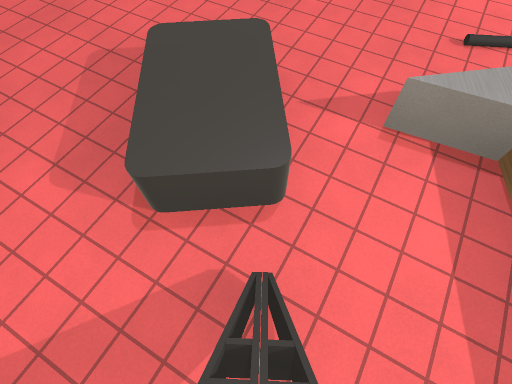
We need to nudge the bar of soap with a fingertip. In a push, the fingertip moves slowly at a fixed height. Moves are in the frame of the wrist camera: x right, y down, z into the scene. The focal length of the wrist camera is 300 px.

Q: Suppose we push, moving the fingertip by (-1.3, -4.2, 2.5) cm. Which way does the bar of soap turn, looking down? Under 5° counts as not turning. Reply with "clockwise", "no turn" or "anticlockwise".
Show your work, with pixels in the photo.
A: The push goes from (261, 285) to (228, 164).
In the photo, it goes mostly up.
The center of mass is at (213, 106). Projected to the push's height, it's at (215, 118).
The push's line passes through the center of mass.
Pushing up, through the center of mass, slides it with almost no turn.
Answer: no turn
